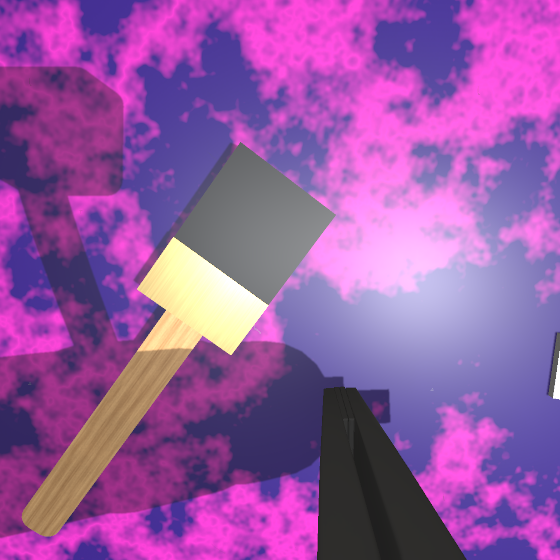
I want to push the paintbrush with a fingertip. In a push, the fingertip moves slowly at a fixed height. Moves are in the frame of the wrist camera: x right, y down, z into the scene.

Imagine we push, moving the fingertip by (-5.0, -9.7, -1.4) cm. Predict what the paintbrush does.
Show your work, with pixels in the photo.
The push goes from (338, 404) to (219, 173).
In the photo, it goes mostly up.
The center of mass is at (183, 325).
The push's line passes right of the center of mass.
Pushing up, right of the center of mass, turns it counterclockwise.
Answer: It slides, and turns counterclockwise by about 25° (seen from above).
